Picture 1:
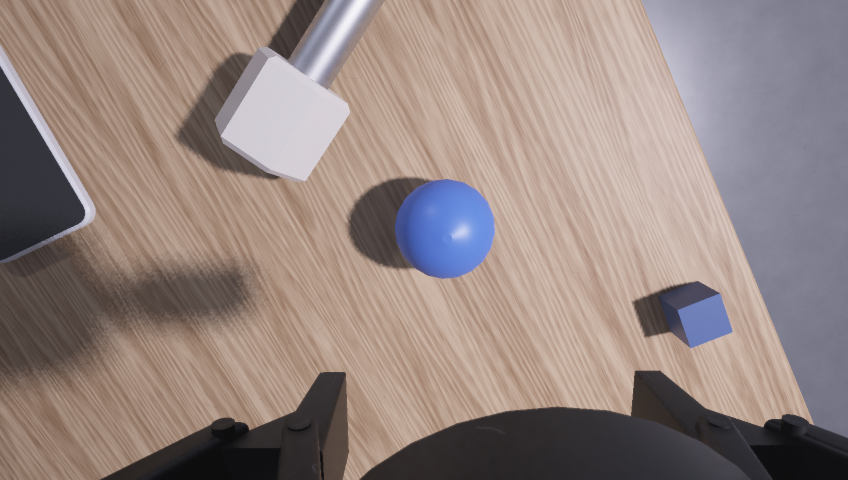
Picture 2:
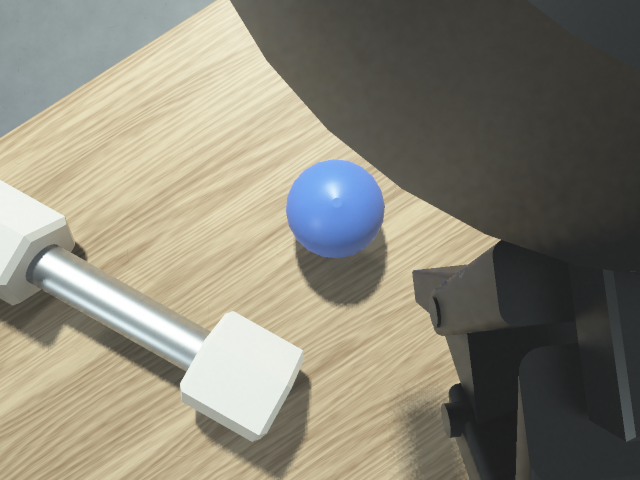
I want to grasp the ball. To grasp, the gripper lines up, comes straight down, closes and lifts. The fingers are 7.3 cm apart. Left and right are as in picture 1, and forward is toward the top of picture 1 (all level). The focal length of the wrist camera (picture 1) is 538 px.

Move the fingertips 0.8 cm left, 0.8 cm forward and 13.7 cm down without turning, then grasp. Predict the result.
It slips out of the fingers as they lift.

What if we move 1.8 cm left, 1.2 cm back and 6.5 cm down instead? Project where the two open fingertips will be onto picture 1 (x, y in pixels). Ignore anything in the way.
(323, 352) and (515, 351)

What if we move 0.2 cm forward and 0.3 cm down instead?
(348, 399) and (626, 398)

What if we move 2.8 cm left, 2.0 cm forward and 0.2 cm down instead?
(237, 337) and (525, 336)
